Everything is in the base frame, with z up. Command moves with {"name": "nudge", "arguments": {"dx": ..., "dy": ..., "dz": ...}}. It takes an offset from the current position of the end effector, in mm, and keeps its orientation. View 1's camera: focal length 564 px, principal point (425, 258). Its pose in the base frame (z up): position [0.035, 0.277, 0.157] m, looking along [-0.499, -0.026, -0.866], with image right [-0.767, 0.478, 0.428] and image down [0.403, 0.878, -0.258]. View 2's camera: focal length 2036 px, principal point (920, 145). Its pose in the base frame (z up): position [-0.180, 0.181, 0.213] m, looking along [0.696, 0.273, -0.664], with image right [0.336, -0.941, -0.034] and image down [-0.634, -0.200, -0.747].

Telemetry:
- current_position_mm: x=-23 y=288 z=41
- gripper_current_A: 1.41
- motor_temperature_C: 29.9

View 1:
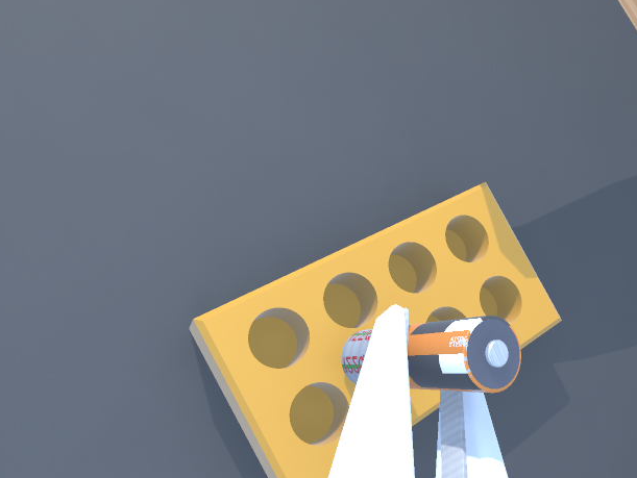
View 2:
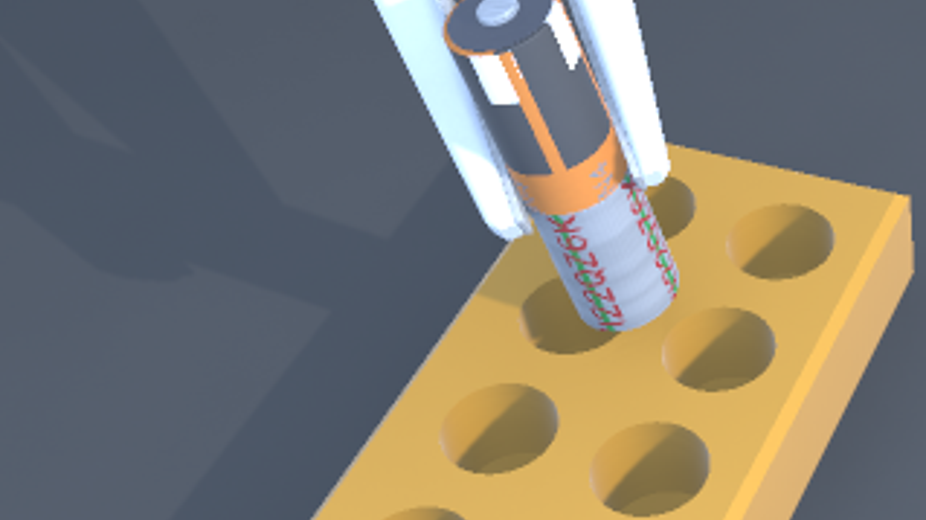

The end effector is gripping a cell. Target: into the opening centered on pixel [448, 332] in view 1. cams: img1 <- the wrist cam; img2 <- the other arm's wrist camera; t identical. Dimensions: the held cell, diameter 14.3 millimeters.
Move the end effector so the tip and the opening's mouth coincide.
{"name": "nudge", "arguments": {"dx": -26, "dy": 6, "dz": -1}}
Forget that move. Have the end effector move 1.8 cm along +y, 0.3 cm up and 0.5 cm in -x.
{"name": "nudge", "arguments": {"dx": -5, "dy": 18, "dz": 3}}
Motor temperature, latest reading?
29.9 C
